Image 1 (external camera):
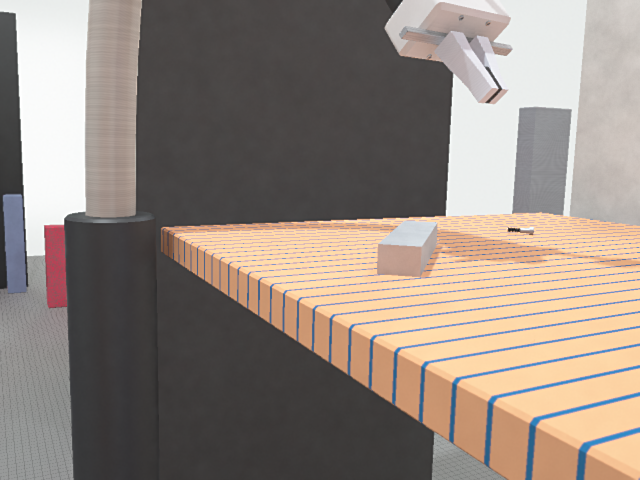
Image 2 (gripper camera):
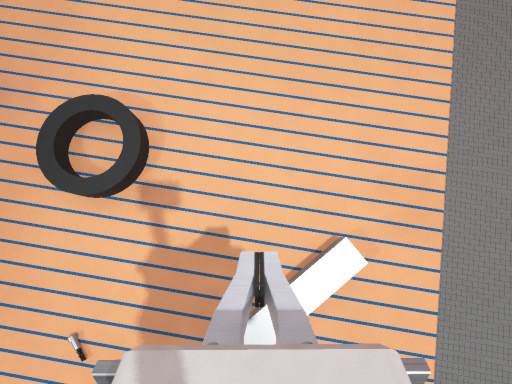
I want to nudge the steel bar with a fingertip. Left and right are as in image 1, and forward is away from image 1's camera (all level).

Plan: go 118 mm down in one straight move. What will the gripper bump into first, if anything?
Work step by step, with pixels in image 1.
Path of the gripper's tip: (493, 96) to (484, 239)
Height above the table: 139 mm to 21 mm
Nothing is in the way.
Answer: Nothing
